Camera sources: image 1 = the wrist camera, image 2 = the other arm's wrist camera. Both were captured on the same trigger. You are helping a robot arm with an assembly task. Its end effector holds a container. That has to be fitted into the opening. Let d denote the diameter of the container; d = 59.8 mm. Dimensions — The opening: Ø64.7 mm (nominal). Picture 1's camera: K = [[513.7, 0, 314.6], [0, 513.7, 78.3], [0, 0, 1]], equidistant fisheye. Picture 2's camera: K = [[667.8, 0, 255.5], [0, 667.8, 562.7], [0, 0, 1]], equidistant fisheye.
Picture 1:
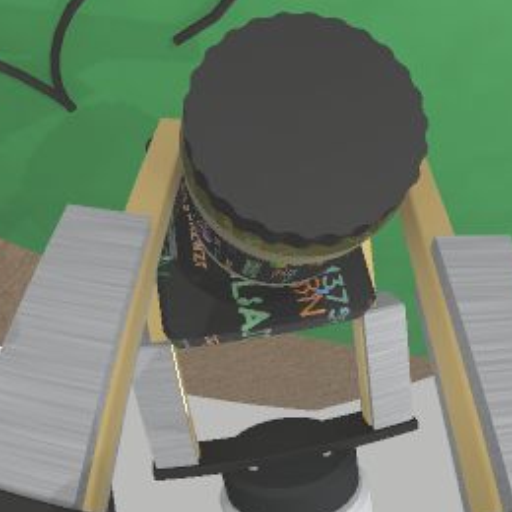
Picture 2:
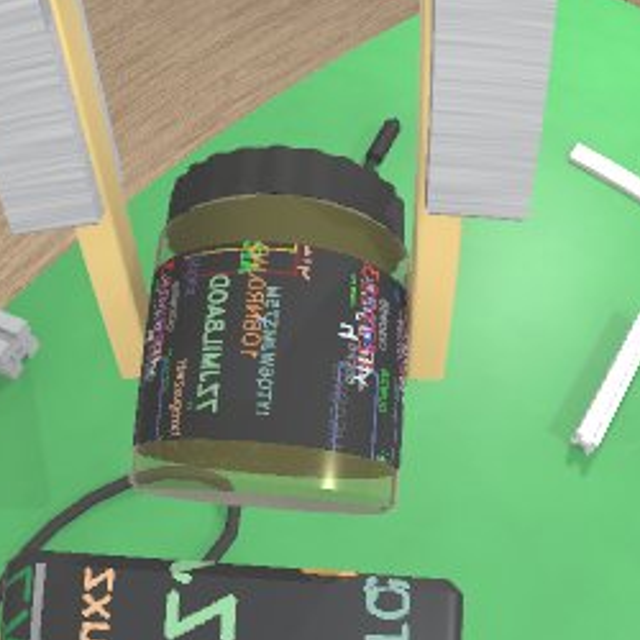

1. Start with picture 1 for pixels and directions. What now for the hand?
Tilt the container's back end 3° left and 9° away from the camera, pivoting on its leading end. Shift the container 8.1 mm left. Then guide it straight in.
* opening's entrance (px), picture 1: [250, 219]
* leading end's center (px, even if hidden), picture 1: [274, 203]
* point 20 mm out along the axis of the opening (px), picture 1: [252, 197]
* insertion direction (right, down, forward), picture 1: [-0.13, 0.64, 0.76]
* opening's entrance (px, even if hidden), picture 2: [222, 586]
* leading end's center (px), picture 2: [262, 502]
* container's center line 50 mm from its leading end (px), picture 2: [280, 291]
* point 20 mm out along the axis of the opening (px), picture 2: [227, 499]
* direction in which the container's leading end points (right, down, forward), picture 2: [-0.09, 1.00, 0.04]
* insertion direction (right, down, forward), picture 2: [-0.06, 0.99, -0.13]
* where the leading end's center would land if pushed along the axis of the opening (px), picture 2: [257, 587]
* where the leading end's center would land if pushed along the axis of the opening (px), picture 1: [271, 224]
